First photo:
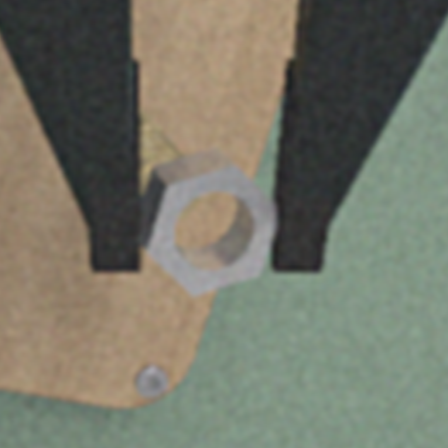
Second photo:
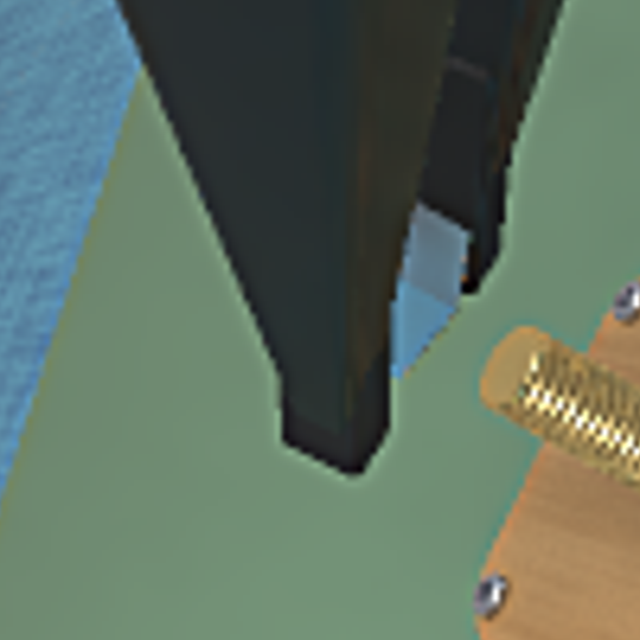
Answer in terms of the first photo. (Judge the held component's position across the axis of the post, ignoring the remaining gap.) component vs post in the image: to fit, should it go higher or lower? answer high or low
low

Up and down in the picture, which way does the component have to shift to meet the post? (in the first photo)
Down
